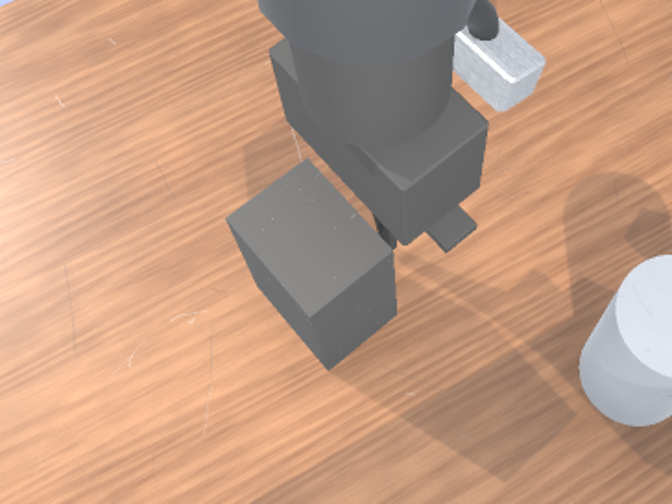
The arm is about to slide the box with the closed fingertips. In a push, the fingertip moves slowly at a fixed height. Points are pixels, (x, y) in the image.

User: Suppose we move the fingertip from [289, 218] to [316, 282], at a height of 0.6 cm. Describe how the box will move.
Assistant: It slides along with almost no turn.
